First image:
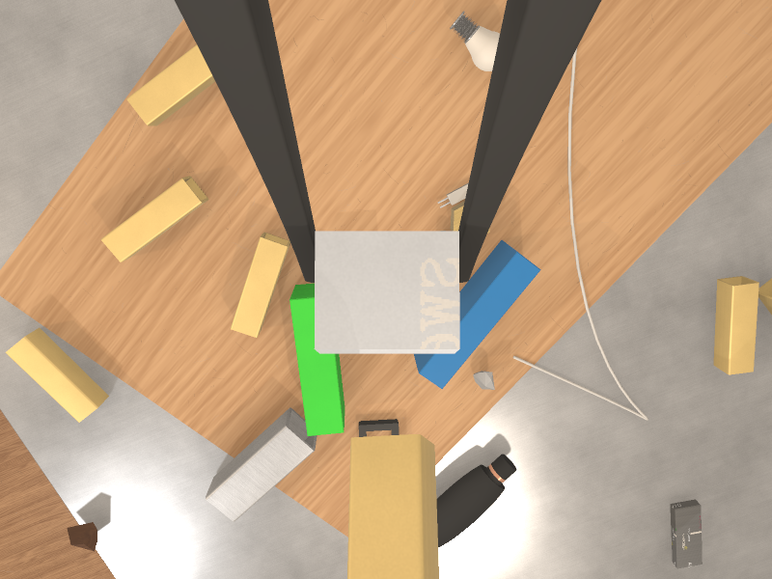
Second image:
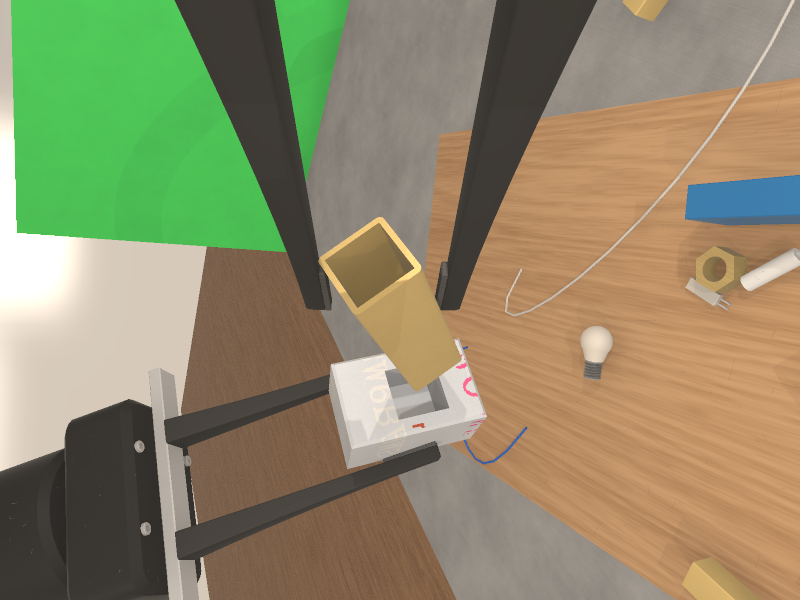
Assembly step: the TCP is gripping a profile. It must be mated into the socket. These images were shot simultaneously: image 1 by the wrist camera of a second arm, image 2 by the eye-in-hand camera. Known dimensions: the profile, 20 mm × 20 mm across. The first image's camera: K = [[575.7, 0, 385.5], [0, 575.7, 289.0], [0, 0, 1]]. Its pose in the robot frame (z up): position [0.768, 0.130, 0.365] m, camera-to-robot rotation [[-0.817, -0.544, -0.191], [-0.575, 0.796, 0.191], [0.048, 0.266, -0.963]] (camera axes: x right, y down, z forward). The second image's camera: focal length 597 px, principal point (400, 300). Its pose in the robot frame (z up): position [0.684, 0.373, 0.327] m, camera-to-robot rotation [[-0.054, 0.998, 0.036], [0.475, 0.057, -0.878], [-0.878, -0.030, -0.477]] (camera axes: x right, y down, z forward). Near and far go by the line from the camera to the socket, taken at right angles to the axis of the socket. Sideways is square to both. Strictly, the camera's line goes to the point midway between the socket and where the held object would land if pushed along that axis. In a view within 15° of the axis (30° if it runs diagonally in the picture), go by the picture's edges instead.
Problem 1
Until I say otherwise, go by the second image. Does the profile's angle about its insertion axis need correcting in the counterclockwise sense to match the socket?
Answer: No.
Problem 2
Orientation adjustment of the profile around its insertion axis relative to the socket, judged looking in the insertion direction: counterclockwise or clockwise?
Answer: clockwise
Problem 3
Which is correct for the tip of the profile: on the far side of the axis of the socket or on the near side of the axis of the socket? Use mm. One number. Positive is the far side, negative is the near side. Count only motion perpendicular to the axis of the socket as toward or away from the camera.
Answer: +1.7
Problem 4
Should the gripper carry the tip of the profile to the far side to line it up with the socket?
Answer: no
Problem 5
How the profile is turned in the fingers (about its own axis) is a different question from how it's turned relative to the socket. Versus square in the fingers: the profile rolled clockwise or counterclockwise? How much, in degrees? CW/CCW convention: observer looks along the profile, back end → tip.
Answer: counterclockwise, 32°
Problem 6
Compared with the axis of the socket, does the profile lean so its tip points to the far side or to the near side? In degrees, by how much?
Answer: far side, 14°
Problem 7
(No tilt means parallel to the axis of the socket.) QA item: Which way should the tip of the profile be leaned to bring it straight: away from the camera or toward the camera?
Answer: The tip should be leaned 14° toward the camera.
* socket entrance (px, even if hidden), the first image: (384, 347)
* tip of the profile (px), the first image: (394, 441)
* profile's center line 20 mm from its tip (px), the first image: (394, 516)
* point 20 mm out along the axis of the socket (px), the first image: (384, 416)
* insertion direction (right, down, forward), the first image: [0.00, -1.00, 0.04]
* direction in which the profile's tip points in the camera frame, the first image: [0.00, -0.91, 0.41]
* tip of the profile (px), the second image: (423, 354)
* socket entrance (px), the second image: (416, 389)
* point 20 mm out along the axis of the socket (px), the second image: (425, 368)
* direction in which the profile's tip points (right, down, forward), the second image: [0.23, 0.40, 0.89]
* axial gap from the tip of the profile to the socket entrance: 26.9 mm
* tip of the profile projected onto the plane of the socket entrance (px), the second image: (412, 383)
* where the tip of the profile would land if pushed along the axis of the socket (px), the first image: (394, 347)
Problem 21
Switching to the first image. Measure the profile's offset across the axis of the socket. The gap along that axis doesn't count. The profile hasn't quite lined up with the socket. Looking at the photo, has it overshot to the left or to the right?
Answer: It has overshot to the right.
